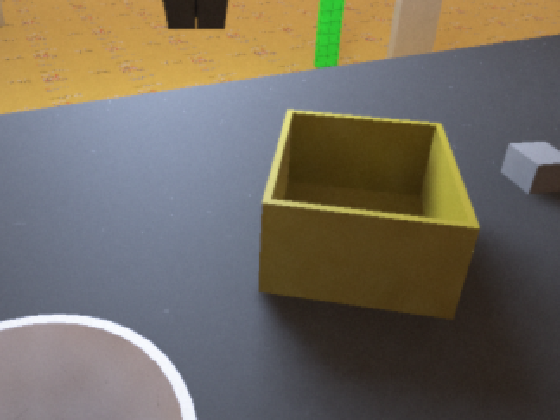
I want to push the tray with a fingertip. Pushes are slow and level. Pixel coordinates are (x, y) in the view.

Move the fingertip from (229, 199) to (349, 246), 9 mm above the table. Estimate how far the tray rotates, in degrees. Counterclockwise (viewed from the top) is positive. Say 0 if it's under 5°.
18
